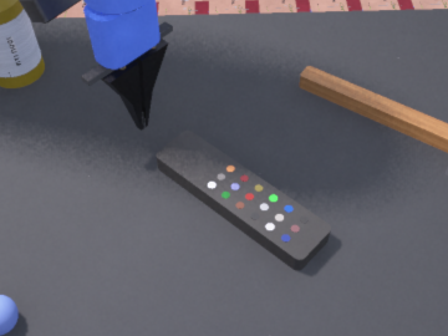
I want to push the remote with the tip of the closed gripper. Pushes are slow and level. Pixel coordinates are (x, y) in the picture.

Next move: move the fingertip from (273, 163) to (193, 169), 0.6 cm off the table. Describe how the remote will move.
It slides, and turns counterclockwise by about 20° (seen from above).
